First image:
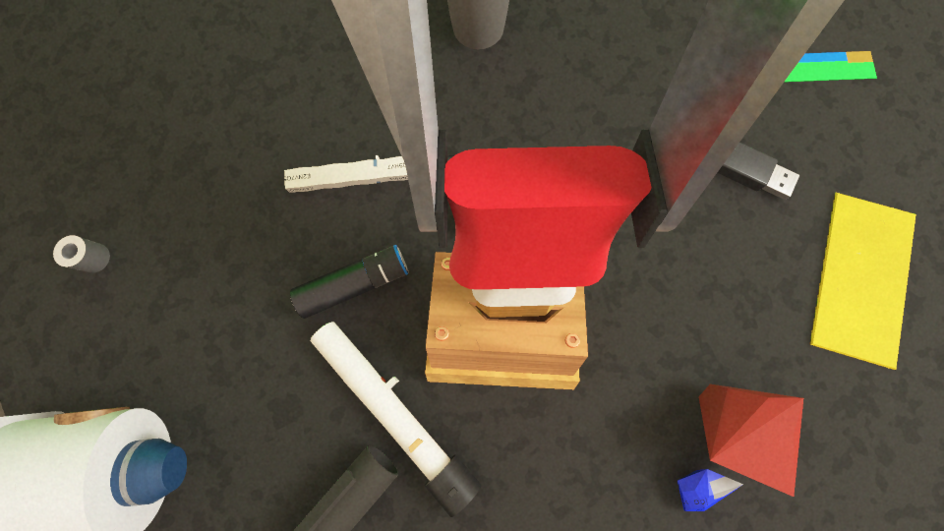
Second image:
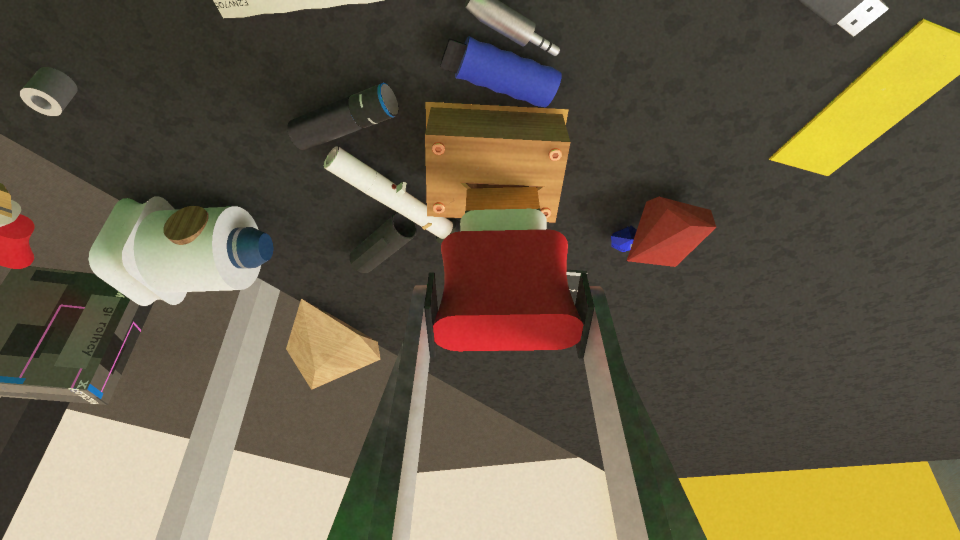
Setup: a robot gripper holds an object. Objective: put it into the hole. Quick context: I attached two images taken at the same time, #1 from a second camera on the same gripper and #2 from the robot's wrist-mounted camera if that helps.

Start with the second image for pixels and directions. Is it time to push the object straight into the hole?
Not yet. Twist the object 5.0° clockwise, as seen from its tail end. Then slide it straight in.

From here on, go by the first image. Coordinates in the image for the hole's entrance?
(516, 313)

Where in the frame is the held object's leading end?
(516, 311)

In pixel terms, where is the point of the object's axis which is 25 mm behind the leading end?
(523, 282)

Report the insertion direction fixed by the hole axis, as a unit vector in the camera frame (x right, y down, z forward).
[0.00, 0.46, 0.89]

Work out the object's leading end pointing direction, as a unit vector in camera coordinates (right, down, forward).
[0.00, 0.46, 0.89]

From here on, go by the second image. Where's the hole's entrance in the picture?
(501, 191)

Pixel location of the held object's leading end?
(501, 191)

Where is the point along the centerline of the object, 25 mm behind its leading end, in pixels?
(503, 225)

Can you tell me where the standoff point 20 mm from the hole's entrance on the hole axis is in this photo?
(502, 217)

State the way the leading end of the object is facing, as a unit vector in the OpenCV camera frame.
[0.01, -0.66, 0.75]

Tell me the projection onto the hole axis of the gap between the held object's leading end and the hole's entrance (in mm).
1.1

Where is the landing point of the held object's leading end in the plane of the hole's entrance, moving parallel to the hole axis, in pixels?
(501, 190)

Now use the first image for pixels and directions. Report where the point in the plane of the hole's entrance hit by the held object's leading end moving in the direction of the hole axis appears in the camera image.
(516, 312)

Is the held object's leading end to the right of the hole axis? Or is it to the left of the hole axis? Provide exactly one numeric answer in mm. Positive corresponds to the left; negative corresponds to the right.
-0.1
